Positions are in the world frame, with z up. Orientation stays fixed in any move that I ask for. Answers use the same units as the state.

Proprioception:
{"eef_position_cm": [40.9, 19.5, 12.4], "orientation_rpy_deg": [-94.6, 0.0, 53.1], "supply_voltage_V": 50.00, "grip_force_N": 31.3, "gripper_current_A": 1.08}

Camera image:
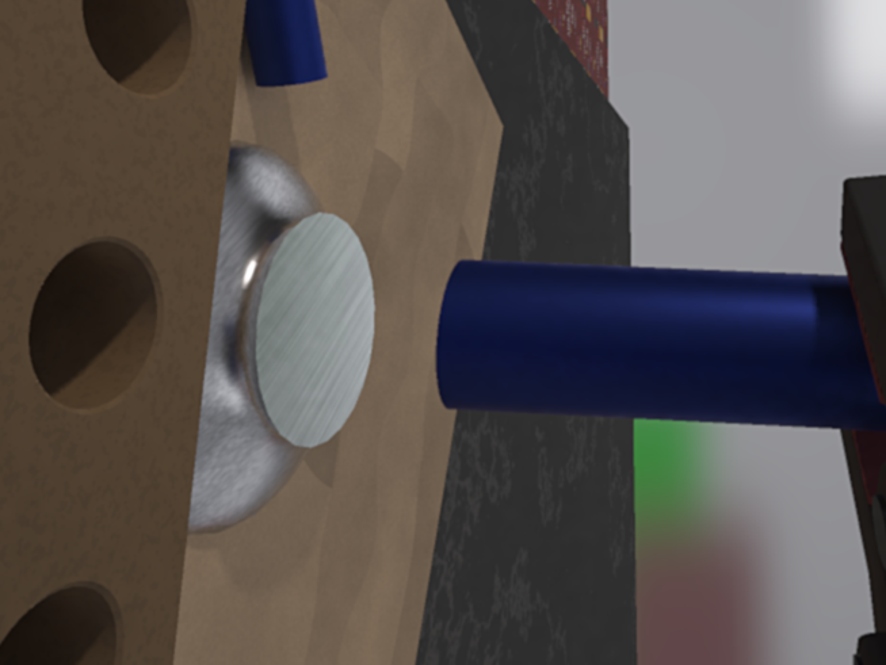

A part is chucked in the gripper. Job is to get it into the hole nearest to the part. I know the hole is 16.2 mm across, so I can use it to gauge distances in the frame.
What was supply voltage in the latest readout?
50.00 V
